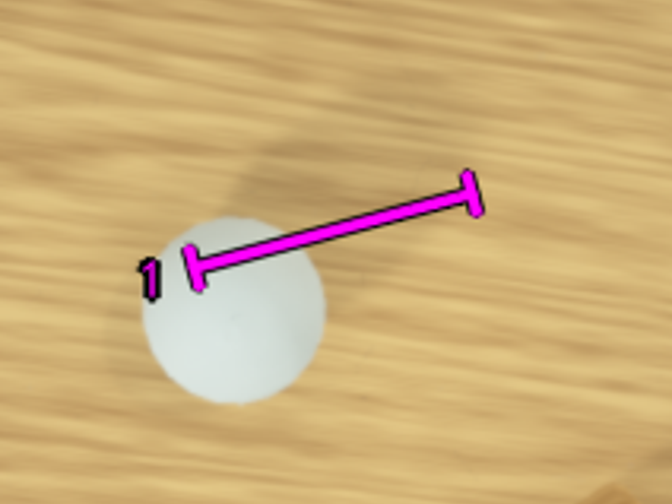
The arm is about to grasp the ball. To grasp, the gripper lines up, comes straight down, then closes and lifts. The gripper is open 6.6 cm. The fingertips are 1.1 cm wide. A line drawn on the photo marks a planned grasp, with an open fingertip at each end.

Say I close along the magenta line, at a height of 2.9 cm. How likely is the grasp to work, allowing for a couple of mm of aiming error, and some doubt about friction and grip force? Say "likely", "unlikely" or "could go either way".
unlikely
